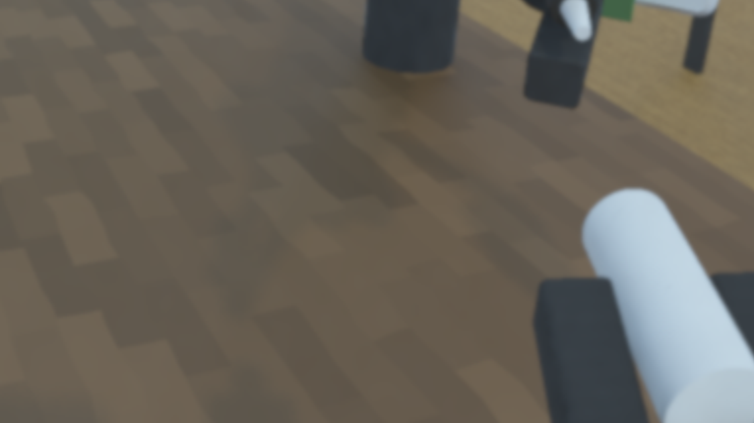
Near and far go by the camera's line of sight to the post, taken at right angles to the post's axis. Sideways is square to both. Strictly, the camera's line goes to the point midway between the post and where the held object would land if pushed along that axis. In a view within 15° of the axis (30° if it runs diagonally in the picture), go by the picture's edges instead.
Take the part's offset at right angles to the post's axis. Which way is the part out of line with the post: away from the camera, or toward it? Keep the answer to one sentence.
It is out of line away from the camera.

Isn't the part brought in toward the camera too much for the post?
No

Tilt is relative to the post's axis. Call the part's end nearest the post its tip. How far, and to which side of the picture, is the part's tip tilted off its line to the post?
6.9° to the left

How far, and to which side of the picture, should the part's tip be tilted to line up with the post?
6.9° to the right

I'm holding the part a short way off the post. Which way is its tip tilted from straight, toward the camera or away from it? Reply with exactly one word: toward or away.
away

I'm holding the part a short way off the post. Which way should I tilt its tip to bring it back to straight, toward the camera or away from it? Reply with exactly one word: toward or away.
toward

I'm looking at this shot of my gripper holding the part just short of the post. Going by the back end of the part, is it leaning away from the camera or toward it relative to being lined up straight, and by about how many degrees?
Toward the camera, 8.5°
